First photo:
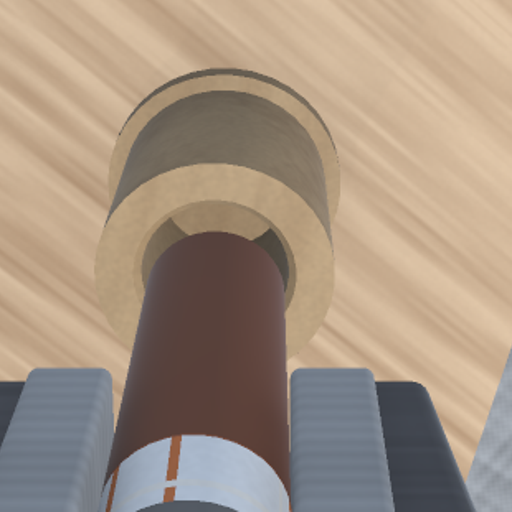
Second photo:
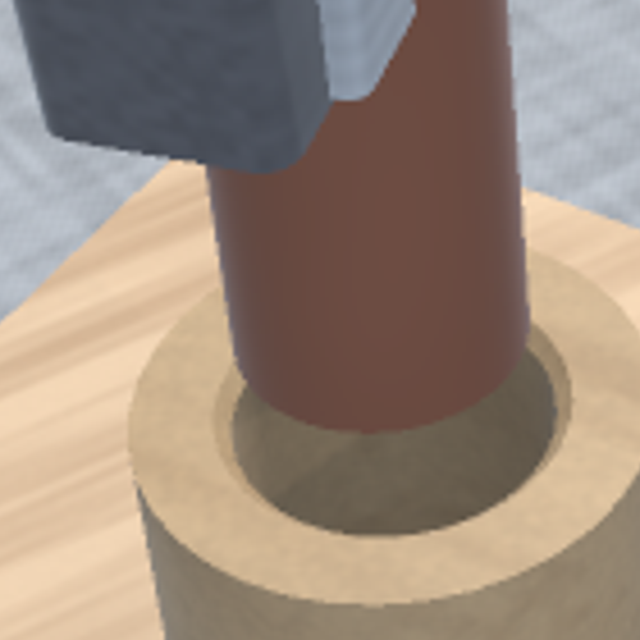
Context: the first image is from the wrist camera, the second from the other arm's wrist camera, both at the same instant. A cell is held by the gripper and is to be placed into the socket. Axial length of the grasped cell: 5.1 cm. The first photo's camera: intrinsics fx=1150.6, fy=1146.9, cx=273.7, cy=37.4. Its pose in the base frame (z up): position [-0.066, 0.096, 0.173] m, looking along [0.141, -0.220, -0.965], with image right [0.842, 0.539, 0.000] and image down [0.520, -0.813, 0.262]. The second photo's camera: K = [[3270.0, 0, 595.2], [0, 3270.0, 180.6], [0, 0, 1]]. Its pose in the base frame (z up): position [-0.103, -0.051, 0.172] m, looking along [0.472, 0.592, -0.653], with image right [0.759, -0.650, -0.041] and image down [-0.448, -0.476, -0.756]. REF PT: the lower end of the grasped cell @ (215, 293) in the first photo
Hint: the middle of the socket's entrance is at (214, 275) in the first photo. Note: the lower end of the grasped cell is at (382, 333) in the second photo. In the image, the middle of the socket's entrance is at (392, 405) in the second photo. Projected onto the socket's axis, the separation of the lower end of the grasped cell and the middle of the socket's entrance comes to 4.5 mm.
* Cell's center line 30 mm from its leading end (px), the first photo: (199, 474)
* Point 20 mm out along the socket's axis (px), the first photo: (203, 377)
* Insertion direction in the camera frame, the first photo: [0.00, -0.26, 0.97]
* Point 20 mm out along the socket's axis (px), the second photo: (356, 87)
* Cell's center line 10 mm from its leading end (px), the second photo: (364, 174)
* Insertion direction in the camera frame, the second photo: [0.04, 0.76, 0.65]
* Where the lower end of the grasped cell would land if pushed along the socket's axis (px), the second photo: (389, 400)
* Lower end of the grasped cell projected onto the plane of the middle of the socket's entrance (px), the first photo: (217, 273)
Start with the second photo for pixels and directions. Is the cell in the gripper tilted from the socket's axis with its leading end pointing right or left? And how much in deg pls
0°
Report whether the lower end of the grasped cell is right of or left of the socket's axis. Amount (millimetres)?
0 mm
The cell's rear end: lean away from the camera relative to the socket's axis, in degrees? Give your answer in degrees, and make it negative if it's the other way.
0
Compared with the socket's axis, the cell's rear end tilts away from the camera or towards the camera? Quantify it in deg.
0°
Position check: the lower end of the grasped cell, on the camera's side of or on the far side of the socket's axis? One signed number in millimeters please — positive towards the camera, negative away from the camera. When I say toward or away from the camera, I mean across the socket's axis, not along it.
0
